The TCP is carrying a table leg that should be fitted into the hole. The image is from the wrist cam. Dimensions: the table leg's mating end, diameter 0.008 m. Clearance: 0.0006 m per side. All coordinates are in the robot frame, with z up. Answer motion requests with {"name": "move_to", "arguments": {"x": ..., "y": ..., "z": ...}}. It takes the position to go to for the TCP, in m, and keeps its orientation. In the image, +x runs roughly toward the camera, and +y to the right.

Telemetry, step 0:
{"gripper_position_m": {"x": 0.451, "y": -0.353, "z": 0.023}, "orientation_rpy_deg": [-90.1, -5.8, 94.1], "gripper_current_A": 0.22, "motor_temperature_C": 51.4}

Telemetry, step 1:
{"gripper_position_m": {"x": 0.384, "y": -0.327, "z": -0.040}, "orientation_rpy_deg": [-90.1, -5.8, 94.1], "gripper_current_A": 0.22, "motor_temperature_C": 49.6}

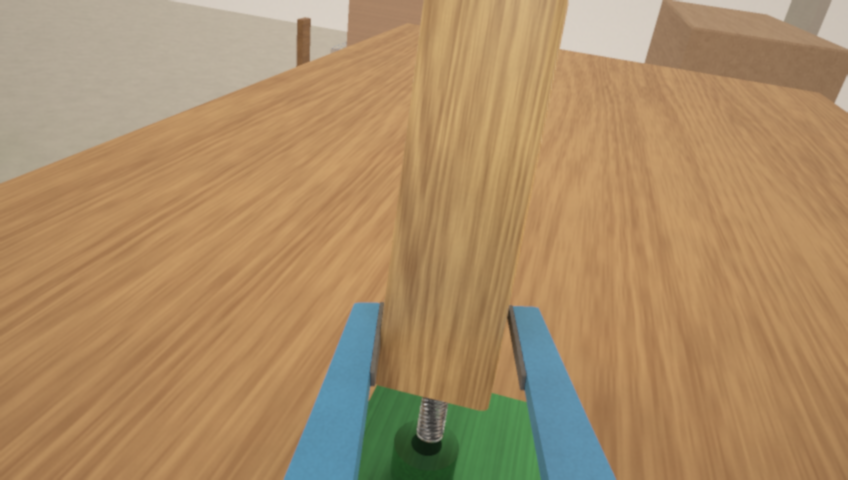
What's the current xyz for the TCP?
{"x": 0.384, "y": -0.327, "z": -0.040}

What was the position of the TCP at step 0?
{"x": 0.451, "y": -0.353, "z": 0.023}
